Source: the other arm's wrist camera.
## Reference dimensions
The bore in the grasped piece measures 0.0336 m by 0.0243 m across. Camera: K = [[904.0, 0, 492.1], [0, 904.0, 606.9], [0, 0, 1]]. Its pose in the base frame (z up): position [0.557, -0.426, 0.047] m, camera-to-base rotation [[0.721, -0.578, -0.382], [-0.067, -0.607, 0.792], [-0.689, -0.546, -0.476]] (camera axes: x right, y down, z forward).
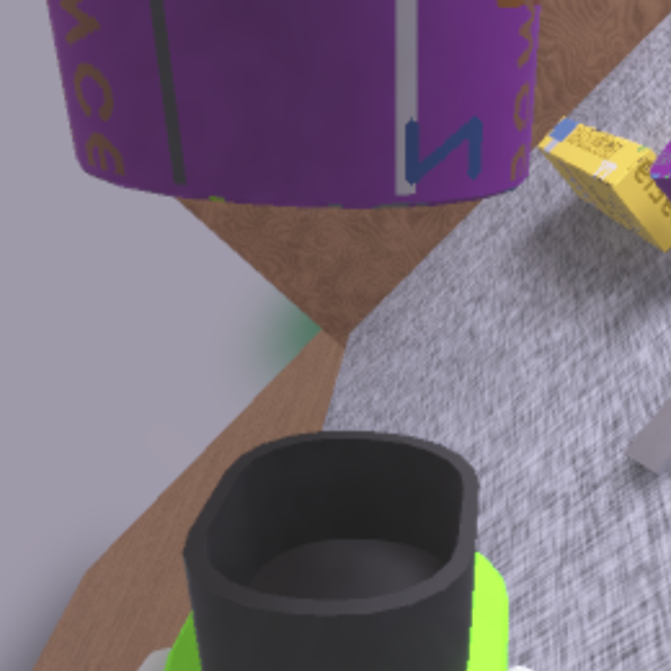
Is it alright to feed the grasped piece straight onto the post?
Yes. It's lined up and straight, so push it straight on.
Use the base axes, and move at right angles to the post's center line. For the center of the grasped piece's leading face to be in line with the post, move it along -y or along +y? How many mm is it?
0.0 mm
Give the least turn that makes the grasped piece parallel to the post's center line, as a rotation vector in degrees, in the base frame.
[0, 0, 0]
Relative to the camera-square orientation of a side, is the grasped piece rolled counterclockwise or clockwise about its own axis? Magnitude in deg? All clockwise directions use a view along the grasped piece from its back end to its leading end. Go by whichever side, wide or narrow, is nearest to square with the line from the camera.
10 deg clockwise
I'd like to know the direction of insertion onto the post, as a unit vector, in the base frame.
[-0.73, -0.05, -0.68]
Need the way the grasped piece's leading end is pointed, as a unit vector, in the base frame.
[-0.73, -0.05, -0.68]
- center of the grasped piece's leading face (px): [326, 152]
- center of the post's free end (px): [342, 507]
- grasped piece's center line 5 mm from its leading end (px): [322, 70]
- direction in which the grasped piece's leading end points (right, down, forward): [-0.05, 0.82, 0.57]
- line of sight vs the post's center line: 62 deg
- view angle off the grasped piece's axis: 82 deg
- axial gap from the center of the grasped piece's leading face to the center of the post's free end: 28.2 mm
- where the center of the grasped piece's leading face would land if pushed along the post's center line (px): [342, 507]
